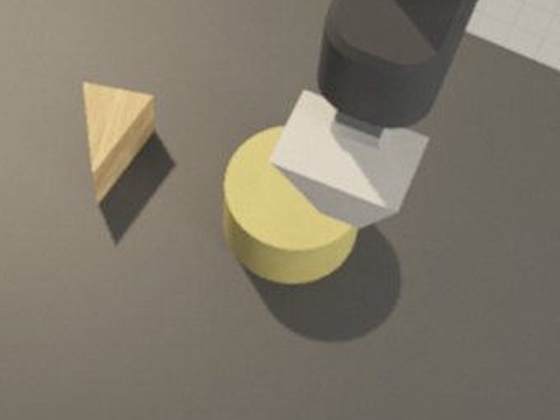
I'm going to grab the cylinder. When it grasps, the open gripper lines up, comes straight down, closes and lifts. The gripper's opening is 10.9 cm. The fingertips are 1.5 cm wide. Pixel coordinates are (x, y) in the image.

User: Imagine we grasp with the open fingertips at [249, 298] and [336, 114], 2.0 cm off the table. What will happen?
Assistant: It's held firmly, and lifts cleanly.
